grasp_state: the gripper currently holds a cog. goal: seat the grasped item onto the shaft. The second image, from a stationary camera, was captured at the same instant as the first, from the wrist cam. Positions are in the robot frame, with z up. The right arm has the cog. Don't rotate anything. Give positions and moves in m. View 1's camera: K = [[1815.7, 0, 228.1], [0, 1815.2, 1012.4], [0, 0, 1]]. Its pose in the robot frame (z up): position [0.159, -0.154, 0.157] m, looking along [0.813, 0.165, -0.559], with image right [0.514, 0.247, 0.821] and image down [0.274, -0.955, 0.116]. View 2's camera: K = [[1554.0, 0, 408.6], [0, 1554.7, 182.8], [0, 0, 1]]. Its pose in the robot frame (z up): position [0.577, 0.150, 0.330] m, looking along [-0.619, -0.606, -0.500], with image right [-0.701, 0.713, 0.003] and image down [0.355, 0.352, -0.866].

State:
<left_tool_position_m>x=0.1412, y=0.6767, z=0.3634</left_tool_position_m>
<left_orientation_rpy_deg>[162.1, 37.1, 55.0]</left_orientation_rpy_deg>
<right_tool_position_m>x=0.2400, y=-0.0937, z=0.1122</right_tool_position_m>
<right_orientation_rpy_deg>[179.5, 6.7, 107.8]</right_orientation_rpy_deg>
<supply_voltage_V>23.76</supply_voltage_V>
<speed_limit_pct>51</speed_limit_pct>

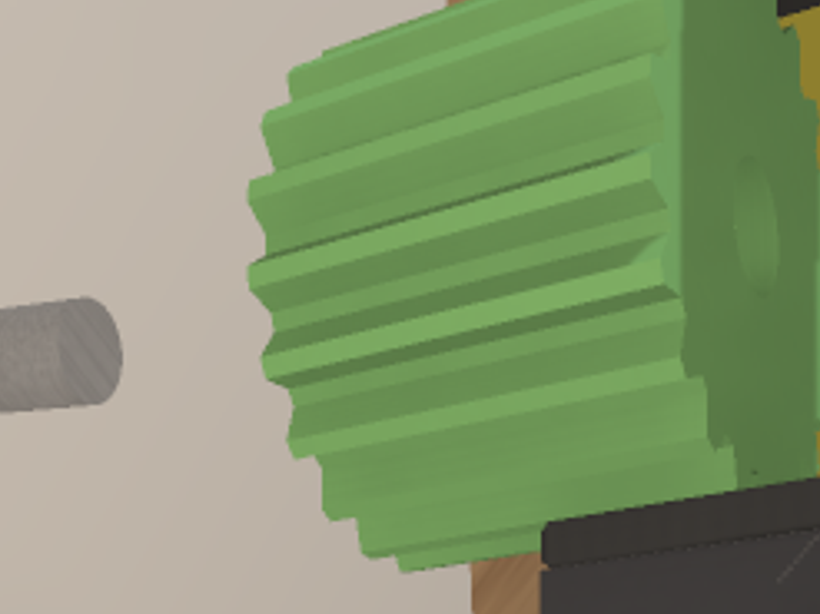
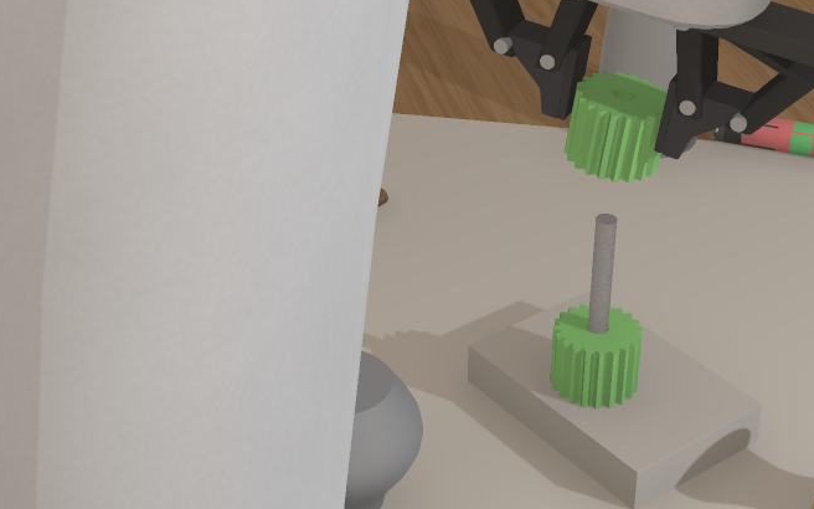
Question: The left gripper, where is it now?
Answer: x=0.1412, y=0.6767, z=0.3634
